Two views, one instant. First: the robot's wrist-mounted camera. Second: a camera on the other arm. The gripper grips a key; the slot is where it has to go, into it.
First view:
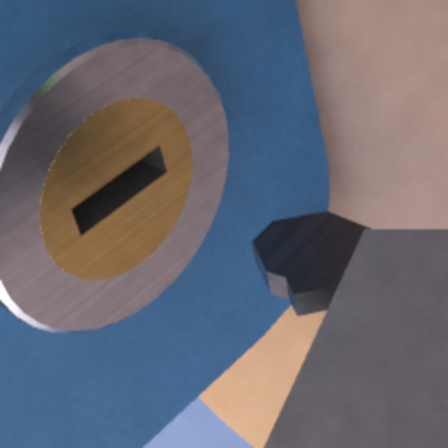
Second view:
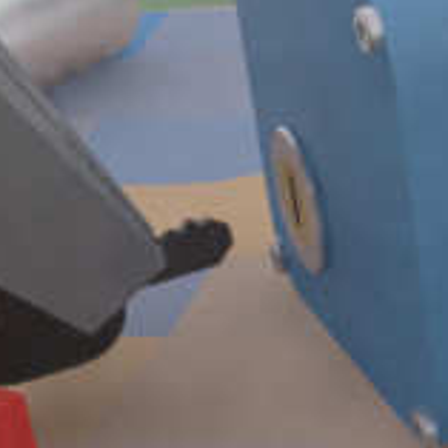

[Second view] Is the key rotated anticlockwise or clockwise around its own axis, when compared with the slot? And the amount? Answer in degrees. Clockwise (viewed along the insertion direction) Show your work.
Across its tip, its midline runs from (228, 225) to (232, 239)
Matched to the slot, that would run from (228, 225) to (232, 239)
So it's rolled about 0°
So: 0°
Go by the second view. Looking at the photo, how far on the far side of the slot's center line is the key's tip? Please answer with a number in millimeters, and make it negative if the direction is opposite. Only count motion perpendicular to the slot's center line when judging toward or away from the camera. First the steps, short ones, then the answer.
The second view: tip at (230, 232), slot at (295, 201)
The first view: tip at (264, 241), slot at (120, 189)
Let g be the gap along the axis, d the offset away from the second view's camera, and s the offset downward in the second view
s ≈ 2.2 mm
In the second view it looks 10.8 mm out along the axis: 0.97 g + 0.22 d = 10.8
In the first view it looks 11.2 mm out along the axis: 0.72 g + 0.67 d + 0.17 s = 11.2
Solving: g = 9.9 mm, d = 5.5 mm
So: 5.5
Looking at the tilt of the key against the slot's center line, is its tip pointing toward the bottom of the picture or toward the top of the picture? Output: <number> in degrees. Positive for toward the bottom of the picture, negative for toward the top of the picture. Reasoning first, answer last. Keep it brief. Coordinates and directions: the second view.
Tip at (230, 232)
30 mm back along its center line: (38, 290)
If it were straight, that would be at (37, 282)
The difference has a component of 8.0 px toward the bottom of the picture
At about 6.63 px/mm, that's 8.0 / 6.63 = 1.2 mm
Its back end leans asin(1.2 / 30) = 2° that way, so its tip points toward the top of the picture
So: -2
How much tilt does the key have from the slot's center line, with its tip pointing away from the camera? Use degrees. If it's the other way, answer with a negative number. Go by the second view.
-6
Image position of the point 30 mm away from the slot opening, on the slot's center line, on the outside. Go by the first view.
(438, 331)
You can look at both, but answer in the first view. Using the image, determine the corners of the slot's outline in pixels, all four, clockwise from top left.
(70, 209), (159, 145), (166, 171), (80, 236)
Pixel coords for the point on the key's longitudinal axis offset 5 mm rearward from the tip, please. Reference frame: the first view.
(317, 264)
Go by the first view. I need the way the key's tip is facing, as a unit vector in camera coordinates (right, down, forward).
[-0.87, -0.31, 0.38]
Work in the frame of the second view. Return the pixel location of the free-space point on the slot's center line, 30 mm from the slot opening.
(103, 250)
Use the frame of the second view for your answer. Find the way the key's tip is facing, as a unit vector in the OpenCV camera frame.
[0.93, -0.28, 0.25]
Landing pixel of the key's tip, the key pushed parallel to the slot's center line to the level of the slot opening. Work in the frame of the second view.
(291, 217)
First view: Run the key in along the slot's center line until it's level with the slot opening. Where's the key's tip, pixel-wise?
(173, 202)
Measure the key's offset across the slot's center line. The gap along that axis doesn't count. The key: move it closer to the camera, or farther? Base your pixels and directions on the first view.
Closer
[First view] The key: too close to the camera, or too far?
Too far
